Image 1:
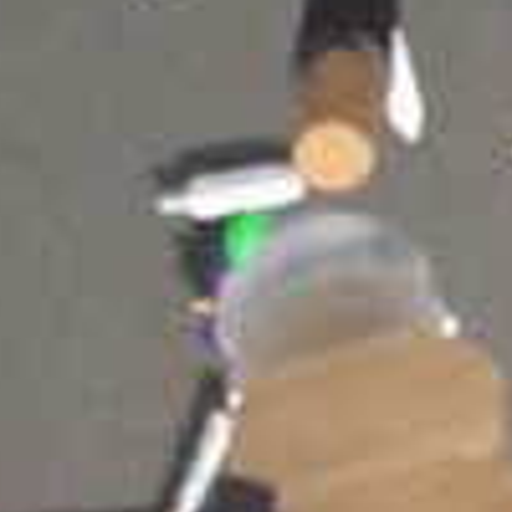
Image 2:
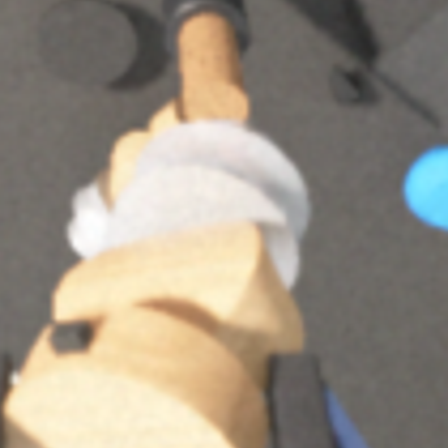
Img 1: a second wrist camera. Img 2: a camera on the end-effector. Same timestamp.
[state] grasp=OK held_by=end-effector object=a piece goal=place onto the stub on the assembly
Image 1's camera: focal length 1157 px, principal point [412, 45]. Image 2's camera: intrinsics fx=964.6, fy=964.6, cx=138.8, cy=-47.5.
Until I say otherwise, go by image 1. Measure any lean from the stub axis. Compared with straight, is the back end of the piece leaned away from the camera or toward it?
Away from the camera
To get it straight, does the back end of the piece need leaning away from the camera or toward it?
Toward the camera
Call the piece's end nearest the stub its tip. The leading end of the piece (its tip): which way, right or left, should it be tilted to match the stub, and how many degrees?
Right, 17°
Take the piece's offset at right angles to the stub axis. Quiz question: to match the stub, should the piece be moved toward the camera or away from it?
Toward it
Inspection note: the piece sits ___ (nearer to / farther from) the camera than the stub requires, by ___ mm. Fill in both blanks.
Farther from, 3.7 mm
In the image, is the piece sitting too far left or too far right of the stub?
Left
